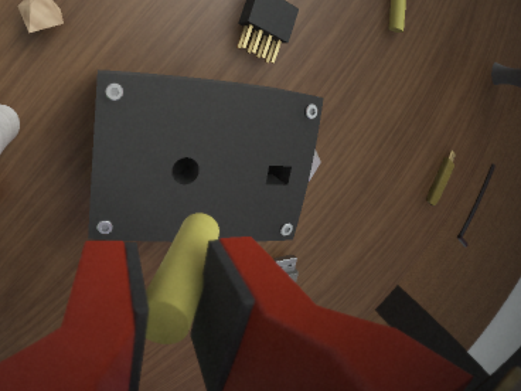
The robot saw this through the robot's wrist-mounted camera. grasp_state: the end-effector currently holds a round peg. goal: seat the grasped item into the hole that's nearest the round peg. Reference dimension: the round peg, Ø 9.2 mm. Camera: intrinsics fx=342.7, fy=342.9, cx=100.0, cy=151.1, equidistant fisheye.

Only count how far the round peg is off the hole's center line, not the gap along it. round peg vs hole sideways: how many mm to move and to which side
4.6 mm, right
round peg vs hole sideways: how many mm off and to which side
4.6 mm, left
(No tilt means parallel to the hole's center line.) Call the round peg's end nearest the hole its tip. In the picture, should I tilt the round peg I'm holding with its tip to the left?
Yes
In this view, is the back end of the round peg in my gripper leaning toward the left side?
Yes
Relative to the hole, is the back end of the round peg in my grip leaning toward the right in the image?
No
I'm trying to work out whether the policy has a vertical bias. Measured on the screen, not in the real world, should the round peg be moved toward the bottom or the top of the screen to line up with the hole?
Top
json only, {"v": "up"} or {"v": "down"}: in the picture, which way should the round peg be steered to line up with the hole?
{"v": "up"}
